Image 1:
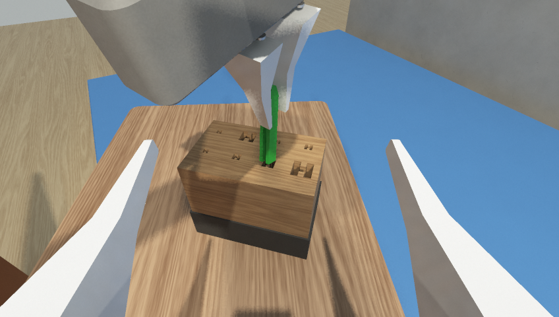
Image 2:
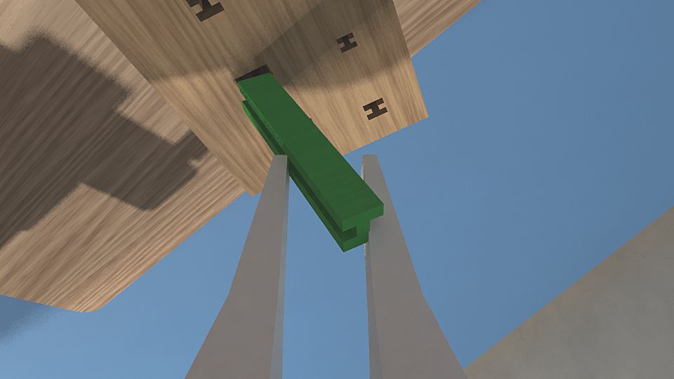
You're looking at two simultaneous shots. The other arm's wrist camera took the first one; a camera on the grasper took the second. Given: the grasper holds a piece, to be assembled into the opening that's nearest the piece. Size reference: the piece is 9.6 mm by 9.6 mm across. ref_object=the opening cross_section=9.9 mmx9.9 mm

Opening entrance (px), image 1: (268, 162)
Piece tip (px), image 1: (267, 160)
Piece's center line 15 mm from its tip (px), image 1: (268, 143)
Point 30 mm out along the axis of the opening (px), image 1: (267, 134)
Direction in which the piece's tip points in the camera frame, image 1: [-0.05, 0.89, 0.46]
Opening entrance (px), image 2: (258, 85)
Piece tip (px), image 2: (256, 91)
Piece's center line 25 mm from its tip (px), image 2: (291, 136)
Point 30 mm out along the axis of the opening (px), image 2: (275, 156)
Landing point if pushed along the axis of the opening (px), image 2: (255, 84)
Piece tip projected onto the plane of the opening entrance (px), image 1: (267, 163)

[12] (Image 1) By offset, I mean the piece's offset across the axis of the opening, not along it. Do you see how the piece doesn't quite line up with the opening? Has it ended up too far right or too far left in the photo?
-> It's ended up too far left.

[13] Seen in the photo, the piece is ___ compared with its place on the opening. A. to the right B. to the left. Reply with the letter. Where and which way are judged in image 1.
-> B

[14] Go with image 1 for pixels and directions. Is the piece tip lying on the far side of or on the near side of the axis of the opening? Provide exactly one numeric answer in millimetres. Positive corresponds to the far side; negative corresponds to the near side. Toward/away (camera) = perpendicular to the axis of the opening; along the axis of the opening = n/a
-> -0.6

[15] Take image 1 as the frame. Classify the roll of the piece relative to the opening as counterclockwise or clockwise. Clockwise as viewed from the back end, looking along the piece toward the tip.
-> Clockwise

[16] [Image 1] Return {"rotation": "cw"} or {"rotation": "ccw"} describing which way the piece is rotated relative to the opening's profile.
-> {"rotation": "cw"}

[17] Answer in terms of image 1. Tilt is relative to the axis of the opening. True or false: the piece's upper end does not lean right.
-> false

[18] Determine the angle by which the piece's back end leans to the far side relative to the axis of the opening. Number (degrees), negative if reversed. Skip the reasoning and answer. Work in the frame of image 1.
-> 15

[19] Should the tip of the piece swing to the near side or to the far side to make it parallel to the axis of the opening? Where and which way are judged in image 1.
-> Far side

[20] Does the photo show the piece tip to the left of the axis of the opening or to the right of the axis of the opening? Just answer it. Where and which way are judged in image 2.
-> Left

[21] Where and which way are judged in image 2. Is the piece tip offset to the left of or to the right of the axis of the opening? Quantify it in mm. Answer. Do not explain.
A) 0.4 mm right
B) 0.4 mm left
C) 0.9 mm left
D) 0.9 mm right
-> C
